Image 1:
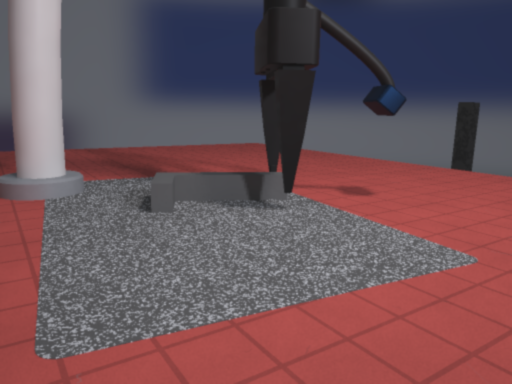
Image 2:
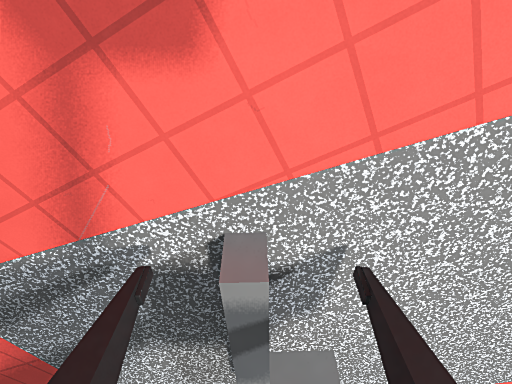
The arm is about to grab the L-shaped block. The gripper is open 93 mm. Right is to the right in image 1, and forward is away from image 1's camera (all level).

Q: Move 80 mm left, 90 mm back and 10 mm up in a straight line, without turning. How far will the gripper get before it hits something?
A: About 52 mm
